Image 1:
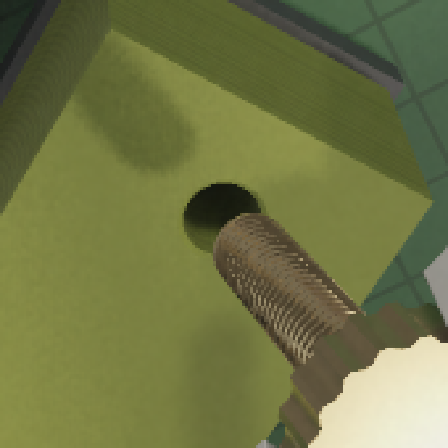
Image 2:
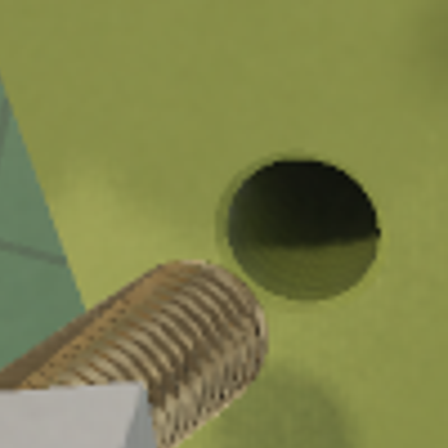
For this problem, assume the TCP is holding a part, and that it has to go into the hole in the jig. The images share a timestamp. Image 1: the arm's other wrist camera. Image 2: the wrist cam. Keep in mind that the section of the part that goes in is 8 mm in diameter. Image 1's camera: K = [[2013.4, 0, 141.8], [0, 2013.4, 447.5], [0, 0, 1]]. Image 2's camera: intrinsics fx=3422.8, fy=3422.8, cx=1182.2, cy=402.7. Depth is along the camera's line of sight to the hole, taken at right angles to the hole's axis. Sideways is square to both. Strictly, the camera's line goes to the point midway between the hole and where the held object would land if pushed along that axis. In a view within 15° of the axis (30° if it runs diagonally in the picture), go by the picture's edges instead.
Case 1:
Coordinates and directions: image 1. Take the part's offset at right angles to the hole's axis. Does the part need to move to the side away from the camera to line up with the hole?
Yes
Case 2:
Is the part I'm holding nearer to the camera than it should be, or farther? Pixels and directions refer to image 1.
It's nearer than it should be.
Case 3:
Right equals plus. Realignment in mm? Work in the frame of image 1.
-2.1 mm
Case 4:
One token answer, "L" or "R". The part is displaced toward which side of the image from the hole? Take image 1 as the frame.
R
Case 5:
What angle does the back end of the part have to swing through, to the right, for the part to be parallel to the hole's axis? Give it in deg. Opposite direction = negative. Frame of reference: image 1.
-11
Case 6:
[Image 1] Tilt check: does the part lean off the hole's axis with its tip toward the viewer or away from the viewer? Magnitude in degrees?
Away, 6°
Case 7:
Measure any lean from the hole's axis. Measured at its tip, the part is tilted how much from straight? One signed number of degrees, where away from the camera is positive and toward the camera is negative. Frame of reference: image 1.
+6°
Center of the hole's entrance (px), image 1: (222, 221)
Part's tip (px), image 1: (249, 249)
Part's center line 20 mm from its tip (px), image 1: (307, 316)
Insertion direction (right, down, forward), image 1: [-0.05, -0.53, 0.85]
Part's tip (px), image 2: (199, 329)
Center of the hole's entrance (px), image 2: (301, 233)
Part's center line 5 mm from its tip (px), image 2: (160, 357)
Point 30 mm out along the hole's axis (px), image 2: (206, 420)
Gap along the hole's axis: 13.1 mm
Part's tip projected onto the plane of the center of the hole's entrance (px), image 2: (242, 253)
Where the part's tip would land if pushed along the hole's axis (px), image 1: (237, 194)
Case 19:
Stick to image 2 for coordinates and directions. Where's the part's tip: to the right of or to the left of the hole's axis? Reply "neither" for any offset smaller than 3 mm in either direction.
neither
